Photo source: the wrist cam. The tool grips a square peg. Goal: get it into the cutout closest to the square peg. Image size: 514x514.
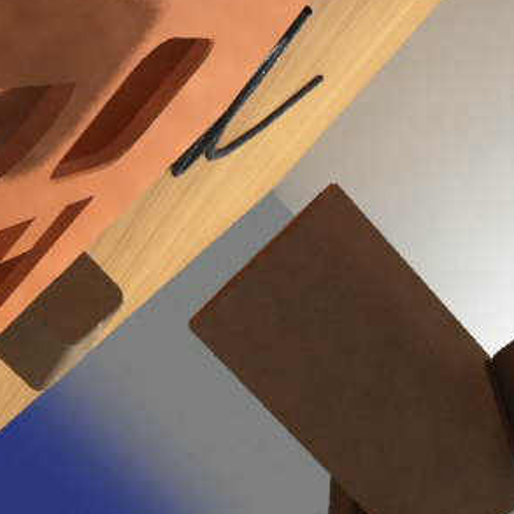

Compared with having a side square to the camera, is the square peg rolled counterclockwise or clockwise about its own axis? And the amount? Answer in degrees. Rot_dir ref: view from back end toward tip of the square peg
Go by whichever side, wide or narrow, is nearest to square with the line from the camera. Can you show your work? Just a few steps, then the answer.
Across its tip, its midline runs from [207, 301] to [319, 194]
Square to the camera, that would run from [201, 307] to [321, 192]
So it's rolled about 21° counterclockwise
Answer: Counterclockwise, 21°

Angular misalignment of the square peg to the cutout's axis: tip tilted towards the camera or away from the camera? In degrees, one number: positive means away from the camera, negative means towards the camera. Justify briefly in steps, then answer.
Tip at [260, 250]
50 mm back along its center line: [447, 453]
If it were straight, that would be at [449, 454]
The difference has a component of 2.2 px away from the camera
At about 1.76 px/mm, that's 2.2 / 1.76 = 1.2 mm
Its back end leans asin(1.2 / 50) = 1° that way, so its tip points towards the camera
Answer: -1

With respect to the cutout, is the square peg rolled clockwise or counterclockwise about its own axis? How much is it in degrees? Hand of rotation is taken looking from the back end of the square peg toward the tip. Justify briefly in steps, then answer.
Across its tip, its midline runs from [207, 301] to [319, 194]
Matched to the cutout, that would run from [206, 302] to [320, 193]
So it's rolled about 2° counterclockwise
Answer: Counterclockwise, 2°

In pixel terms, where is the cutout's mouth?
[134, 110]

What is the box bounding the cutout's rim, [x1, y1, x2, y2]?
[40, 39, 220, 187]

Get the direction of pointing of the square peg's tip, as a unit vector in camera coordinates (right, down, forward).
[-0.69, -0.71, -0.17]

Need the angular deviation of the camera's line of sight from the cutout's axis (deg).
77°

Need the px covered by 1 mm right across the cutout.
6.0

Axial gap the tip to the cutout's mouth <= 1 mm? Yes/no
No

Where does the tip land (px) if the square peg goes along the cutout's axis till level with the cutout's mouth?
[131, 111]
